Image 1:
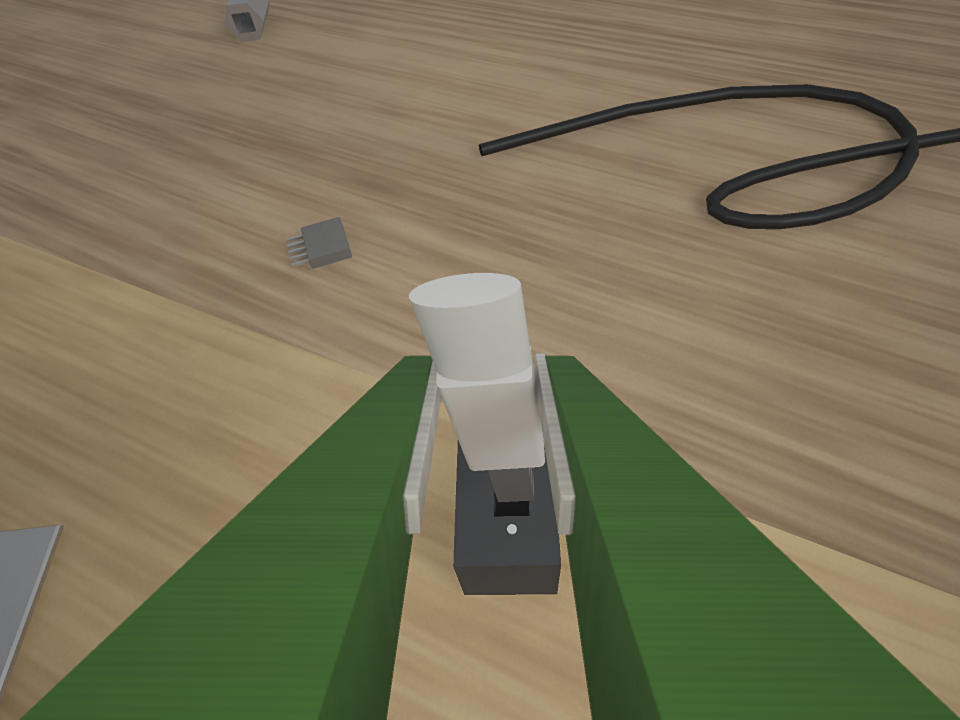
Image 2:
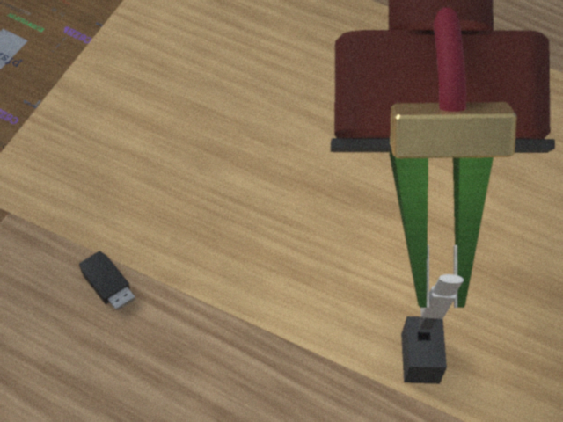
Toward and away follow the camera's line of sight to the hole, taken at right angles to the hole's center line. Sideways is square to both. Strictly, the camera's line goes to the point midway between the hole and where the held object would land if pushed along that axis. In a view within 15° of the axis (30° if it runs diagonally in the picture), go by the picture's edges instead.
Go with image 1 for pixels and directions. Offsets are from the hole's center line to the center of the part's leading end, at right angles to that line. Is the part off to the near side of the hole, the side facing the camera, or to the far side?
near
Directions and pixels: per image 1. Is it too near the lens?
Yes
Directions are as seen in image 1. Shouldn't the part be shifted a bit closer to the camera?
No
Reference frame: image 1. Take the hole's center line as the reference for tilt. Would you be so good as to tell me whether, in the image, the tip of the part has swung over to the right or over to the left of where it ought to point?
It has swung 5° over to the right.
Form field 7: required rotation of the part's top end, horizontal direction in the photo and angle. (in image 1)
Right, 5°
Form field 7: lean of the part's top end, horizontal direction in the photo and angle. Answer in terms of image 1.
Left, 5°
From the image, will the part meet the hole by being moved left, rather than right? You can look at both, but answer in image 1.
Yes
